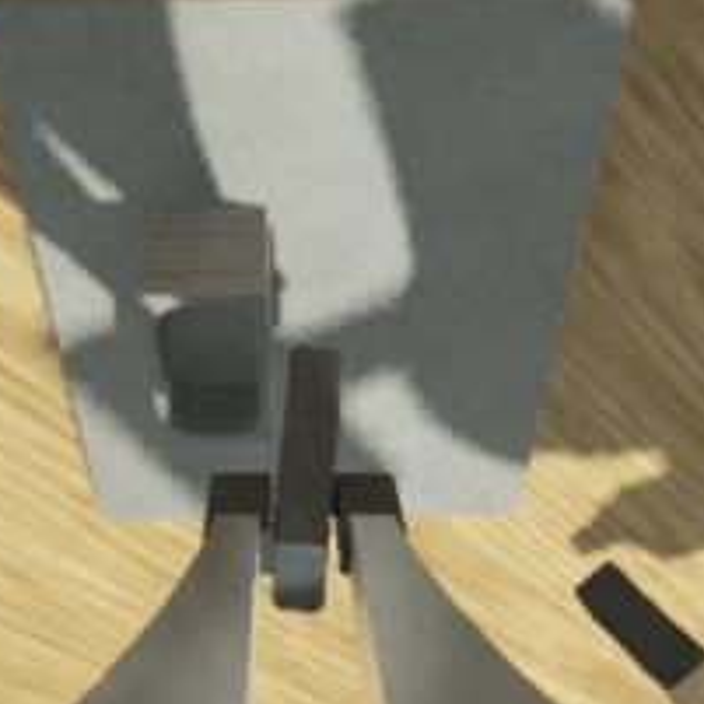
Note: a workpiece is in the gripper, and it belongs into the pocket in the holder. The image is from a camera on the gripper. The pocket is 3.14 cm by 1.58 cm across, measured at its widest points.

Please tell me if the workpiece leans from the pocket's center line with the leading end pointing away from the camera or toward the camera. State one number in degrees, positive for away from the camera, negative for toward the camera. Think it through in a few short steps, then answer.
If it were straight, the workpiece would be seen about 47° from end-on
It's seen about 57° from end-on
Its back end leans 57 - 47 = 10° away from the camera, so its leading end points toward the camera
Answer: -10
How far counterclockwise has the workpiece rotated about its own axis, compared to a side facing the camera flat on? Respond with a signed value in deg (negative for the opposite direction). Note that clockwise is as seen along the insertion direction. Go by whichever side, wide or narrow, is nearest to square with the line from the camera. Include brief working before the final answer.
Across its leading end, its midline runs from (295, 386) to (336, 389)
Square to the camera, that would run from (295, 385) to (336, 389)
So it's rolled about 2° counterclockwise
Answer: +2
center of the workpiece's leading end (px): (316, 387)
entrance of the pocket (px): (210, 374)
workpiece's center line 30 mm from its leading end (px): (300, 556)
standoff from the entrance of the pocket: 3.5 mm
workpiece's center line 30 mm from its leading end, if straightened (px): (320, 539)
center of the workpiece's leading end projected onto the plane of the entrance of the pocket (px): (315, 371)
